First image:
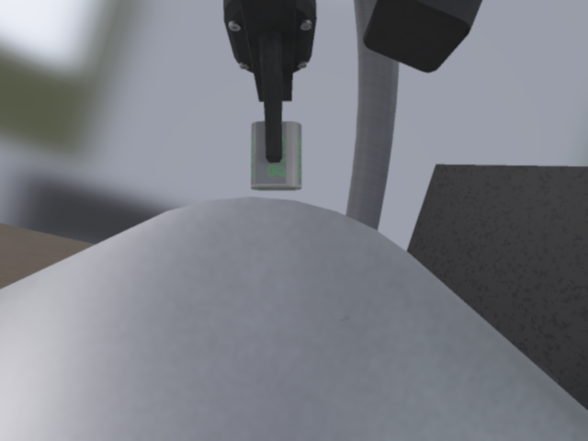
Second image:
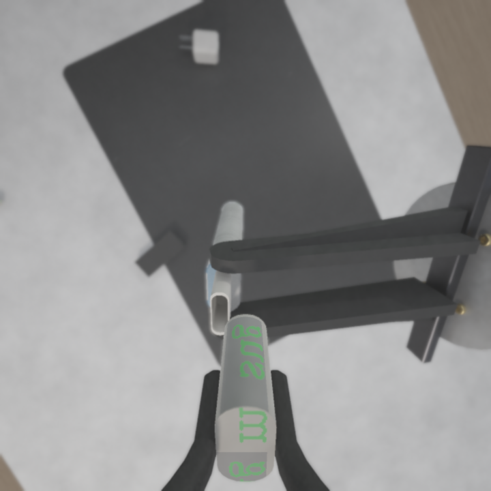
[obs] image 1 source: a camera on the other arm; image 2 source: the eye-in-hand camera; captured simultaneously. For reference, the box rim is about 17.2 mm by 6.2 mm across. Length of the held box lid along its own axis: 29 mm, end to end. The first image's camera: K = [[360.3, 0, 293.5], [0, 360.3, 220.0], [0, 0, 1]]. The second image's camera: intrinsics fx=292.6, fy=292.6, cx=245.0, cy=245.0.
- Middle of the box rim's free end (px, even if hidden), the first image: [280, 219]
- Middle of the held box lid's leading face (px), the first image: [276, 188]
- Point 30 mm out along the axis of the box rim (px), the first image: [280, 156]
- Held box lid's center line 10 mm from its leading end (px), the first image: [276, 167]
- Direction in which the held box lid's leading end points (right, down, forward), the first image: [0.00, 1.00, -0.06]
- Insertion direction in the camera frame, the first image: [0.00, 1.00, -0.06]
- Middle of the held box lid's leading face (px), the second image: [245, 346]
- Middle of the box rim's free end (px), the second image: [219, 314]
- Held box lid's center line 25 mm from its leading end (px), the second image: [245, 427]
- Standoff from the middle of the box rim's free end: 13.2 mm
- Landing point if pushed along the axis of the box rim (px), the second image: [245, 318]
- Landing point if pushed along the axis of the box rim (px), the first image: [276, 218]
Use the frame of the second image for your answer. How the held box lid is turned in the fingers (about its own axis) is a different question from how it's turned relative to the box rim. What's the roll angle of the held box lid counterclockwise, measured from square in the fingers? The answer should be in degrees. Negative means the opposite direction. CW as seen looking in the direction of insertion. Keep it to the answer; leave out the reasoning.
0
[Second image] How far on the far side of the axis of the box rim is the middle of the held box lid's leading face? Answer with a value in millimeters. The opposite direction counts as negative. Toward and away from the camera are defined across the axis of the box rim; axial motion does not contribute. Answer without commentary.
1.1
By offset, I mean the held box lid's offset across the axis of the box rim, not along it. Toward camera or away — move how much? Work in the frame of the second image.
1.1 mm toward the camera.
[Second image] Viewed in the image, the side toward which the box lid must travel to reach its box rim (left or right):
Left
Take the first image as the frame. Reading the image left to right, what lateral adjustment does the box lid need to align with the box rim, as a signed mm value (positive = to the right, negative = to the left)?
+1.9 mm
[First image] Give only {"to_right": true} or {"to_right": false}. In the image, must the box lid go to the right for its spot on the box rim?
{"to_right": true}
